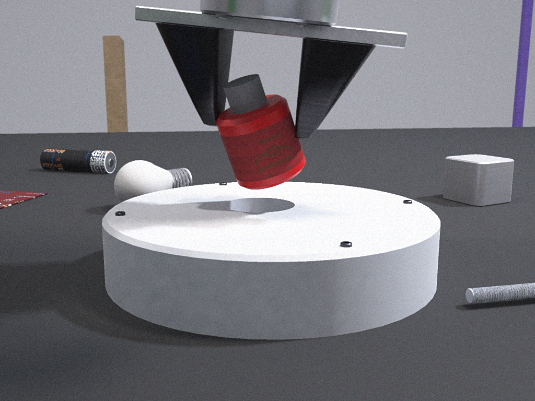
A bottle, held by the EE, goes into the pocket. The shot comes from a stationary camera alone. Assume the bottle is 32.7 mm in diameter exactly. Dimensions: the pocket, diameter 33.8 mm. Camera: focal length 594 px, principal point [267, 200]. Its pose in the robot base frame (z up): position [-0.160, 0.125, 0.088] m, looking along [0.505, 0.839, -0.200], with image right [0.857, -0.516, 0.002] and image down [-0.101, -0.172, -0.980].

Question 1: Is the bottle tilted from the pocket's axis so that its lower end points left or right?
Right
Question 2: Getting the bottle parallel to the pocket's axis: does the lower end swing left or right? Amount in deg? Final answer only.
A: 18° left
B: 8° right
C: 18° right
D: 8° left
A
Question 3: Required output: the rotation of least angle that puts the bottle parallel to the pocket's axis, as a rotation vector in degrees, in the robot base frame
[-1, 21, 0]
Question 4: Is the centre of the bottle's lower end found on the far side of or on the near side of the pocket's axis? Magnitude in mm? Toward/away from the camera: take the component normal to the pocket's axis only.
Can't tell exactly from this view: somewhere between 6.0 mm to the near side and 4.0 mm to the far side. A closer look or another angle would help.
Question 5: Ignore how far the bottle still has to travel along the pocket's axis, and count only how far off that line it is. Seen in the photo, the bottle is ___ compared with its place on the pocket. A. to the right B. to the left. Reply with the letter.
A
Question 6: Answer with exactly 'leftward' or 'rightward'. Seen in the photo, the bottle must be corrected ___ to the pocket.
leftward
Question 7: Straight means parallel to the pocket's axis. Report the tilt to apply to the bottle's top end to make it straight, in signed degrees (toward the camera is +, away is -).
-12°
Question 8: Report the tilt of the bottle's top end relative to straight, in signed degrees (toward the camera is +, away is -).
+12°
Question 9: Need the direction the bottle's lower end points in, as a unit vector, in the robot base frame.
[0.36, 0.01, -0.93]
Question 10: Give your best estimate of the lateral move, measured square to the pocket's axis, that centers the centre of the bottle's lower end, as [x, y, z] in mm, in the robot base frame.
[-3.5, 6.3, 0.0]
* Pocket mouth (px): [259, 204]
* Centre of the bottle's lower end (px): [272, 174]
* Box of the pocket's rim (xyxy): [223, 197, 294, 212]
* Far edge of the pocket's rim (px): [259, 197]
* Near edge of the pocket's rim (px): [258, 212]
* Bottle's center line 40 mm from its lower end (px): [244, 93]
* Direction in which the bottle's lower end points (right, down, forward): [0.30, 0.87, 0.38]
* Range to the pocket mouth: 28.0 cm
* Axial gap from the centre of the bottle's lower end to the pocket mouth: 14.7 mm
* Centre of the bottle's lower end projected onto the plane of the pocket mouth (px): [272, 206]
